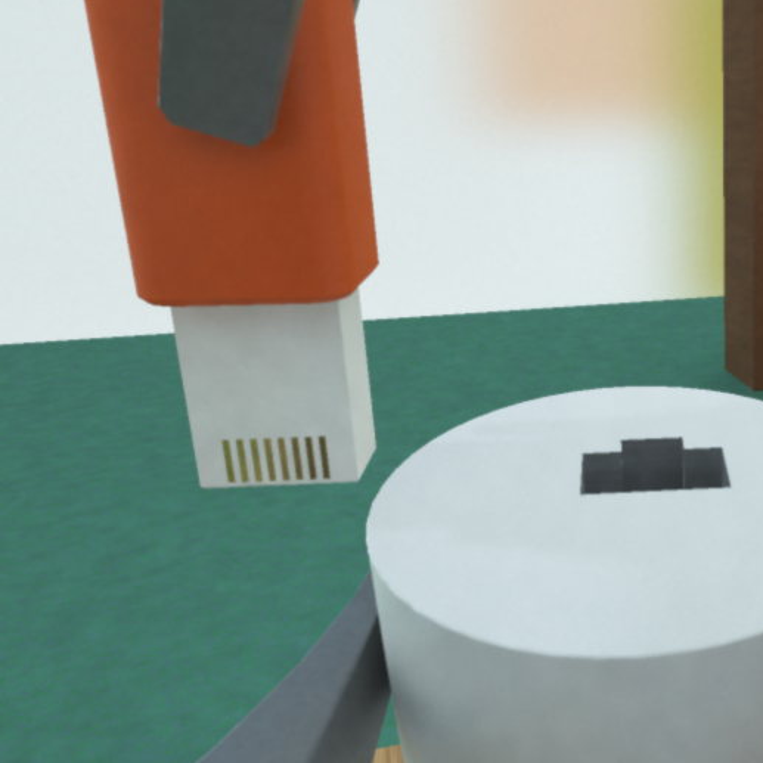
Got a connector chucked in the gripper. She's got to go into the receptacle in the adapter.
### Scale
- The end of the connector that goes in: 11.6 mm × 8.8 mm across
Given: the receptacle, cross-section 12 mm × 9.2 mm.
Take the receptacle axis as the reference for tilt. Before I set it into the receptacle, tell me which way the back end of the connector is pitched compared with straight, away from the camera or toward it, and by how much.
Away from the camera by 5°
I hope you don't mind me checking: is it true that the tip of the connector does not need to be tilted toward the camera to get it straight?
Yes
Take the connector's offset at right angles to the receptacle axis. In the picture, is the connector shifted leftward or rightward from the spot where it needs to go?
It's shifted leftward.
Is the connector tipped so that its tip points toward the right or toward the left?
Its tip points toward the left.
